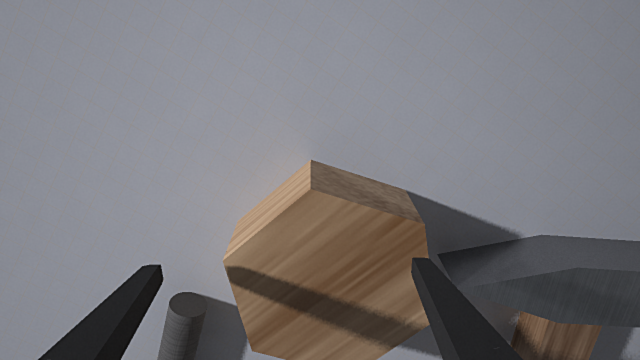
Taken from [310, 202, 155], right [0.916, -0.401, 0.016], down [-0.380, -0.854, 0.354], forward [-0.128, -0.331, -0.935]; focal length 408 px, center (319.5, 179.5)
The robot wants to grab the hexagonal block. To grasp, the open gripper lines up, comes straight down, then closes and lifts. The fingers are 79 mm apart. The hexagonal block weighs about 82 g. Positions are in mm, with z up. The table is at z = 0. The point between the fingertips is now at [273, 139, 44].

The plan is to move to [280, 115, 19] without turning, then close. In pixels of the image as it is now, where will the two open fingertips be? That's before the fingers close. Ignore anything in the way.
[230, 277] and [432, 272]

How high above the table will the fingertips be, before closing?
19 mm

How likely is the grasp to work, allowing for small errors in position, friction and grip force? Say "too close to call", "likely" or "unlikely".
likely

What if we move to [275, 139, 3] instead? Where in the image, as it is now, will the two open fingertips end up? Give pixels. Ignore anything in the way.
[199, 213] and [392, 208]

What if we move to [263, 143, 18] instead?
[156, 234] and [366, 229]

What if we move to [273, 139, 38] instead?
[168, 261] and [407, 255]

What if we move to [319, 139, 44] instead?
[294, 218] and [554, 211]
